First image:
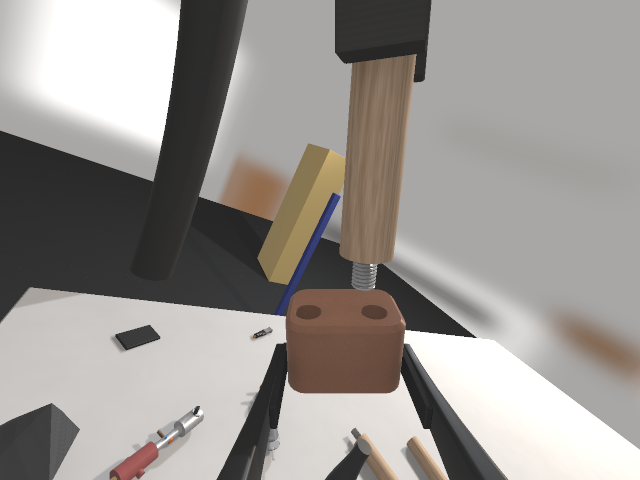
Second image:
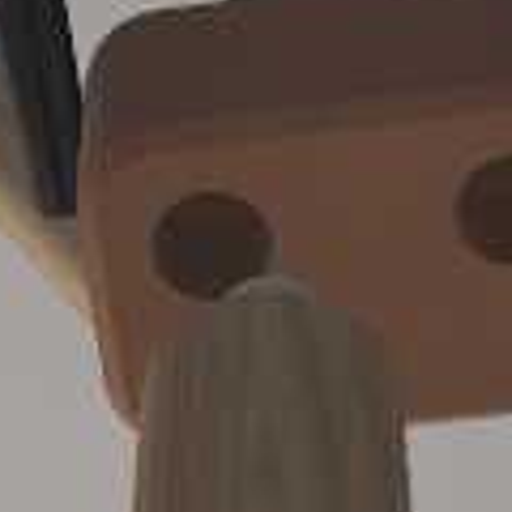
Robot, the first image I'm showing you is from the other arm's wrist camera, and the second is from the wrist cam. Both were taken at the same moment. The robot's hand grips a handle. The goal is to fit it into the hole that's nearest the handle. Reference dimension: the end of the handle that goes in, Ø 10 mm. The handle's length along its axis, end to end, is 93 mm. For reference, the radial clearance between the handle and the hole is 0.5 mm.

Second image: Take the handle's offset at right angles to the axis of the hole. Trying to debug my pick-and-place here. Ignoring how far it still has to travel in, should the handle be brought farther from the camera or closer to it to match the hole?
Closer
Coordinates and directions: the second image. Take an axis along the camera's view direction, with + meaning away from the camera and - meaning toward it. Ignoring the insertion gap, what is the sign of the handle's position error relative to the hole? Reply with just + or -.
+
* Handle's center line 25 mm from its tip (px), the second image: (271, 477)
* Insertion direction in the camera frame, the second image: [0.04, -0.44, 0.90]
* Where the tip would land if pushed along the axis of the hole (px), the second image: (266, 267)
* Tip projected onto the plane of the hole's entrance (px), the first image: (361, 308)
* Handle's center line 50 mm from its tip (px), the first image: (374, 159)
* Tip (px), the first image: (363, 285)
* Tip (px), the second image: (271, 323)
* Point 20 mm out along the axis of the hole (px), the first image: (377, 267)
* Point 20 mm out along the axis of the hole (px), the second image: (215, 354)
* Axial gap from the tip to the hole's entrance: 10.7 mm
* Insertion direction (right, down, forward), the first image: [0.00, 0.96, 0.29]
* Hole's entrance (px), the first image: (374, 311)
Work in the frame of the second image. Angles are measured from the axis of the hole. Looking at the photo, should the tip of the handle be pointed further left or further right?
It should be pointed further left.
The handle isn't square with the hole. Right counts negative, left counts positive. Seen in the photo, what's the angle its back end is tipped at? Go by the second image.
2.0°
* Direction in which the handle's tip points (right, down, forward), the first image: [-0.03, 0.95, 0.29]
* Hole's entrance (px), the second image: (211, 246)
